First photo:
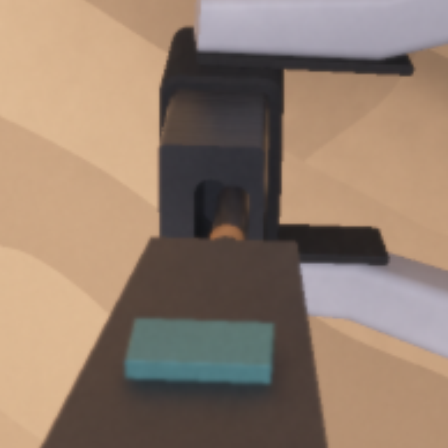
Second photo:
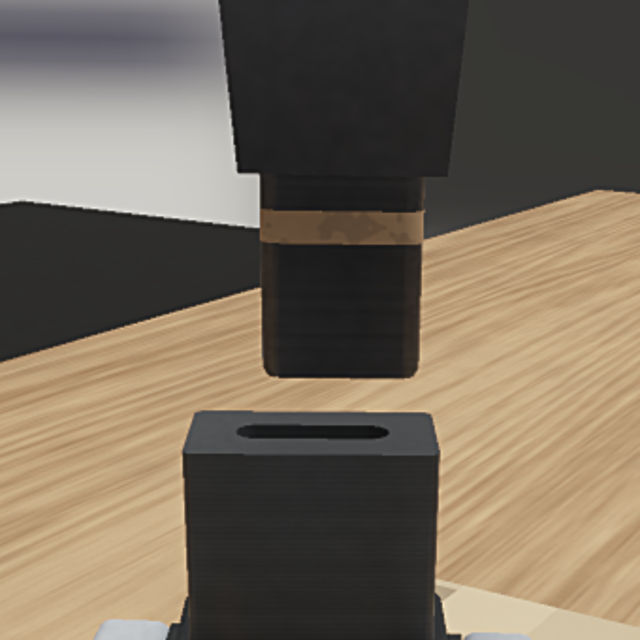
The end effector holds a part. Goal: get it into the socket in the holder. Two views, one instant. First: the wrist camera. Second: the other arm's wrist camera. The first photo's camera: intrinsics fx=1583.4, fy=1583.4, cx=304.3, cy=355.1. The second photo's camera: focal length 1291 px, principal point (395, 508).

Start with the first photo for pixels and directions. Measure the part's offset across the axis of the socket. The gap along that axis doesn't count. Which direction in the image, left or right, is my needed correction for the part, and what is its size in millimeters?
Left, 2.5 mm

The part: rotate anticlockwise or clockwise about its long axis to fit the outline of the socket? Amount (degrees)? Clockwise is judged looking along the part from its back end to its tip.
0°

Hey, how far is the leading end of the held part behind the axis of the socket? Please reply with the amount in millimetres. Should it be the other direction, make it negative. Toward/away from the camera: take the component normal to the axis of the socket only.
-2.7

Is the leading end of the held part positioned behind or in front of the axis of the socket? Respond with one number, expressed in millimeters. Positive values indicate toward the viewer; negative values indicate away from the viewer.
2.7

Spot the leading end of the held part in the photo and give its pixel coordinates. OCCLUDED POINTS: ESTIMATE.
(233, 237)

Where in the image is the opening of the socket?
(211, 232)

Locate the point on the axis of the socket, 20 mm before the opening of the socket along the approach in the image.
(199, 315)

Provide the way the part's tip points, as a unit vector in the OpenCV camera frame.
[0.02, -0.49, 0.87]

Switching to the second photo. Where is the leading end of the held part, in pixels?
(340, 373)

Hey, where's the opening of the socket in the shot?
(312, 431)

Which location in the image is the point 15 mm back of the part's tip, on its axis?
(342, 186)

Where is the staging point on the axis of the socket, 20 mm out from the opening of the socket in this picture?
(312, 194)

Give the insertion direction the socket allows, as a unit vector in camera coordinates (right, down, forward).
[-0.02, 0.93, 0.37]

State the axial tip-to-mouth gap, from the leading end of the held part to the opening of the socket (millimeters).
6.0

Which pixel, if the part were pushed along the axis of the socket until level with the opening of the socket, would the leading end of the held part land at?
(340, 442)

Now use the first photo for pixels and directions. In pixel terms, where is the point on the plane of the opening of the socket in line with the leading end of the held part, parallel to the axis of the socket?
(235, 214)

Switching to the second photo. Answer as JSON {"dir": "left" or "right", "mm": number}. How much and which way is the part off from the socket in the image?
{"dir": "right", "mm": 2.3}

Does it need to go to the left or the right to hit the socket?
left
